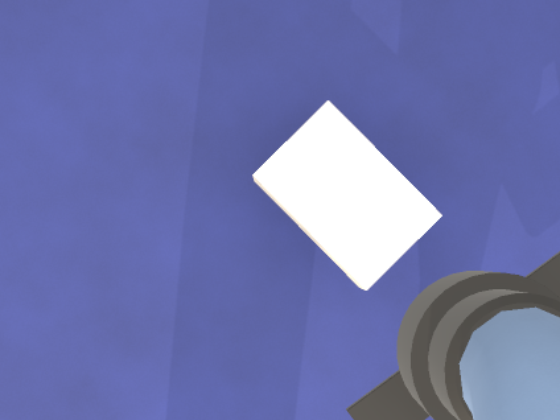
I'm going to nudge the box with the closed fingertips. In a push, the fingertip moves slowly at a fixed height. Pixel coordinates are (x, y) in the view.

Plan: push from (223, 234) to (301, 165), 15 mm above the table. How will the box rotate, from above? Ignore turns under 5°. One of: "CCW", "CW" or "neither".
CW
